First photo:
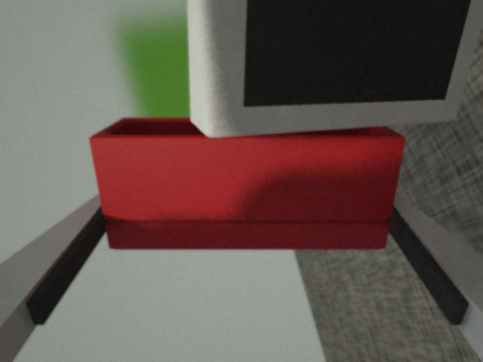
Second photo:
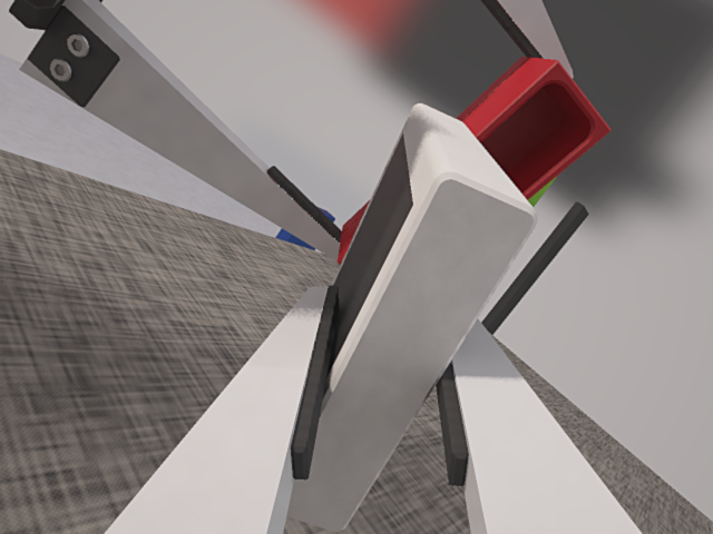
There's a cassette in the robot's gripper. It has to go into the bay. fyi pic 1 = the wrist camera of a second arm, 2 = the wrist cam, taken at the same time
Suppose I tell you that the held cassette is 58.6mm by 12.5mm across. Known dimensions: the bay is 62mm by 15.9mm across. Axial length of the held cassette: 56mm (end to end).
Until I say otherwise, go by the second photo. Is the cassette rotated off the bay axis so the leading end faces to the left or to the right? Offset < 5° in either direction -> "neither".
neither
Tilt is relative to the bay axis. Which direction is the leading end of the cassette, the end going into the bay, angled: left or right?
right
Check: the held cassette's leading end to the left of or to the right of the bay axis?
left
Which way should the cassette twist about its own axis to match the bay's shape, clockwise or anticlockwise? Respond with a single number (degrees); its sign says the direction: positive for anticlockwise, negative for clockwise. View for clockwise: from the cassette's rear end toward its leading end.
-22
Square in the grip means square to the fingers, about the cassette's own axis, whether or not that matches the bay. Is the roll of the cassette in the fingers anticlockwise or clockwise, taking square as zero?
clockwise
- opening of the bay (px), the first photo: (247, 125)
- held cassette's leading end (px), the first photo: (333, 121)
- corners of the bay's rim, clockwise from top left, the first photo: (103, 134), (127, 118), (366, 118), (391, 134)
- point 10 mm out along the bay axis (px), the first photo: (247, 82)
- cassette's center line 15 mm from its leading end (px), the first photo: (344, 44)
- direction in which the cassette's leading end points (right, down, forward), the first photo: [-0.04, 0.92, 0.39]
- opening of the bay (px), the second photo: (466, 200)
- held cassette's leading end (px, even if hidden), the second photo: (384, 231)
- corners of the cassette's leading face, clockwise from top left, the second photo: (416, 104), (464, 126), (359, 332), (319, 317)
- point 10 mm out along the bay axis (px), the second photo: (474, 214)
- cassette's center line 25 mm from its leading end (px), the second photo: (383, 279)
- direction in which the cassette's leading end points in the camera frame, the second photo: [0.04, -0.43, 0.90]
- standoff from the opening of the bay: 0.28 cm
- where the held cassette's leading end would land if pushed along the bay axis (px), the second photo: (384, 226)
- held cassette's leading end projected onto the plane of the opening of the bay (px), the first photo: (332, 135)
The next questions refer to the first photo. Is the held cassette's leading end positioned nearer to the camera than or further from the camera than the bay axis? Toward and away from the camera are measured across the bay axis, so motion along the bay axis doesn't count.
nearer
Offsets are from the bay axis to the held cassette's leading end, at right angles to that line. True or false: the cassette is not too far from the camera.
True
